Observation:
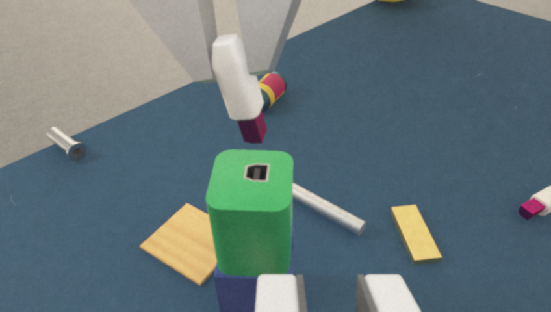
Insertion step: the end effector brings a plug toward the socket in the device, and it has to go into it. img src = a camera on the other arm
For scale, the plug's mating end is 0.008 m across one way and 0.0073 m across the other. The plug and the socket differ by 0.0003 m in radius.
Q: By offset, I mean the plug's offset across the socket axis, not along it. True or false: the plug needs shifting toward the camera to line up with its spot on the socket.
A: True
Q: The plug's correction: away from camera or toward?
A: Toward the camera.
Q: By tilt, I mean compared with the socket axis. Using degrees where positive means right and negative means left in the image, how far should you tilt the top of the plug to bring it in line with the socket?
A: 11°
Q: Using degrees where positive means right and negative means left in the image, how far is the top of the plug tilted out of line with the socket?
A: -11°
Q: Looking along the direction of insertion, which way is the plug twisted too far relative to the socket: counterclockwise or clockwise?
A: clockwise
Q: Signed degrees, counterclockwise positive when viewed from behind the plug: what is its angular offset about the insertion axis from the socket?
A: -9
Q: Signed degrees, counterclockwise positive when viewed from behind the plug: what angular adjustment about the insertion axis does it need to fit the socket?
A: +9
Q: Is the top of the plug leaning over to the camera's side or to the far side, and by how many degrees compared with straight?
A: To the far side, 2 degrees.
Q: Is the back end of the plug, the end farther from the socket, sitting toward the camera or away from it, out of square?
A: Away from it
